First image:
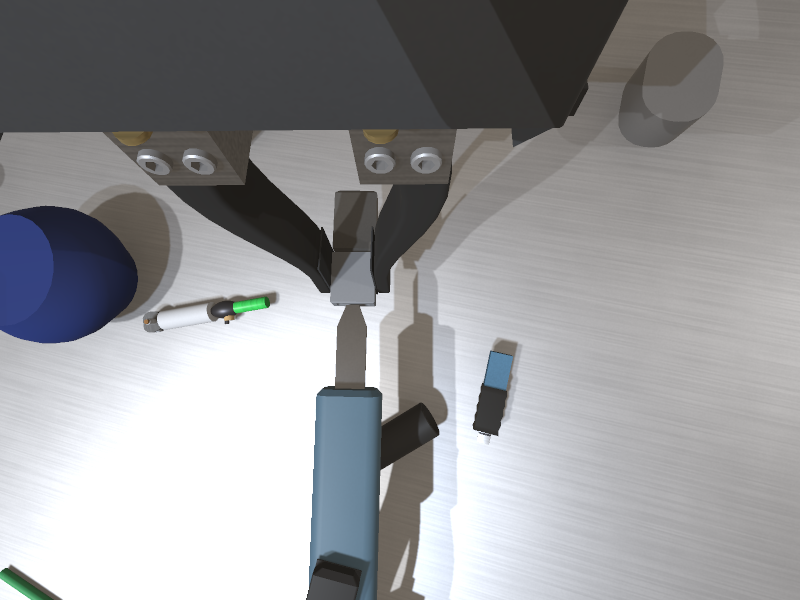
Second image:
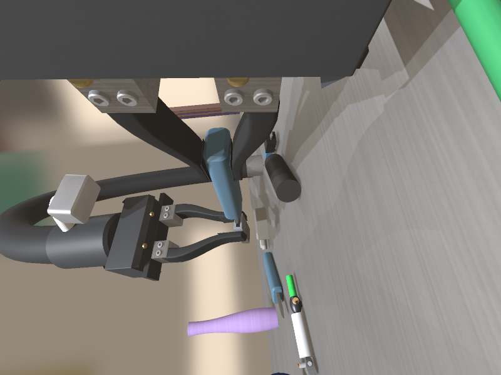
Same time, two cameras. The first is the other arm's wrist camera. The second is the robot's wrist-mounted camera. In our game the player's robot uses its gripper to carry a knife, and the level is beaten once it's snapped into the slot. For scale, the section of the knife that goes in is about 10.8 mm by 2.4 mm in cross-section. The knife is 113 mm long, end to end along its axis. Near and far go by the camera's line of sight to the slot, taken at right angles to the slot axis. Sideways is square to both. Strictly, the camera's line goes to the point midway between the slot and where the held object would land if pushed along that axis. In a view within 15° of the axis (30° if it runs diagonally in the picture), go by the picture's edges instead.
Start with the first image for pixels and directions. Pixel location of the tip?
[352, 305]
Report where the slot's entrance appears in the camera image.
[353, 304]
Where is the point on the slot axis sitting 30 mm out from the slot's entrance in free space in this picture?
[350, 387]
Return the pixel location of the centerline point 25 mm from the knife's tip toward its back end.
[350, 373]
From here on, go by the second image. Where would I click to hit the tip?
[237, 221]
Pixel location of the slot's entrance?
[238, 220]
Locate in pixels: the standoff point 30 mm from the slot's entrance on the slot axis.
[230, 206]
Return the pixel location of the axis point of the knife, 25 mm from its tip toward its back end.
[234, 209]
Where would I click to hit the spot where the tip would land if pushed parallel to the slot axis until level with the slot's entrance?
[237, 221]
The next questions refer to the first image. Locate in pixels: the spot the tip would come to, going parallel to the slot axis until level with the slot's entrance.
[352, 304]
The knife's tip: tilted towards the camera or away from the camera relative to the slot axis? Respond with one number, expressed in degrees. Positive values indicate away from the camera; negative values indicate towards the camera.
-6
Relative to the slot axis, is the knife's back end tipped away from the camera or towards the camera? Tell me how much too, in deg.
6° away
